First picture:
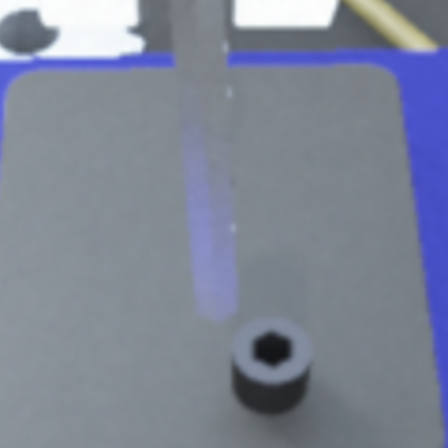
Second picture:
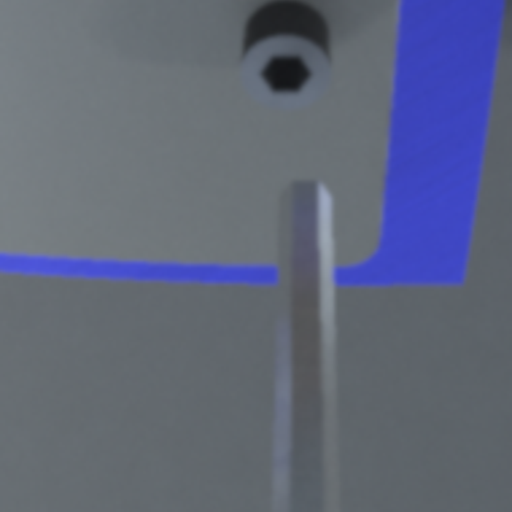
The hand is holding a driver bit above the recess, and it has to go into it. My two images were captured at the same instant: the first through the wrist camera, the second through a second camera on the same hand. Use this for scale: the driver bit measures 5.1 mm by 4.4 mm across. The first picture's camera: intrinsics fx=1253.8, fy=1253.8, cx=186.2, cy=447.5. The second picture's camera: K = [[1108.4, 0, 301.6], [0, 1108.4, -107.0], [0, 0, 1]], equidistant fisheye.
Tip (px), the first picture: (217, 305)
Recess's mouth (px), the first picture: (272, 349)
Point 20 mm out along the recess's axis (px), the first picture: (280, 236)
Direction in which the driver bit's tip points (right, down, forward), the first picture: [0.06, 0.51, 0.86]
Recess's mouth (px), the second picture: (285, 74)
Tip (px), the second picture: (304, 194)
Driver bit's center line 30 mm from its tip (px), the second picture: (306, 454)
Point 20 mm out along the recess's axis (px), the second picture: (283, 205)
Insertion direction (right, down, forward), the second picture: [0.00, -0.44, 0.90]
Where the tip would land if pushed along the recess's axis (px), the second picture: (304, 124)
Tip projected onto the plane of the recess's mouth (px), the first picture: (216, 364)

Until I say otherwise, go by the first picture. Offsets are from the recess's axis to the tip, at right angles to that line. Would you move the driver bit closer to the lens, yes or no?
No

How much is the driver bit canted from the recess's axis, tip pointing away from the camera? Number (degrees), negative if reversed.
0

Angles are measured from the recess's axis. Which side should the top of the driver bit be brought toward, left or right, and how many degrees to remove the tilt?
Right, 2°

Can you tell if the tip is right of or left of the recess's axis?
Left

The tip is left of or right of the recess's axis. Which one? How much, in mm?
Left, 6.3 mm

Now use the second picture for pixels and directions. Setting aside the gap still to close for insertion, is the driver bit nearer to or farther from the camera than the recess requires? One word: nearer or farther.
farther

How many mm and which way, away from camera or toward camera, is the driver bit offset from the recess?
6.5 mm away from the camera.

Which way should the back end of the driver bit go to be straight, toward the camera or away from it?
Toward the camera, by 3°.
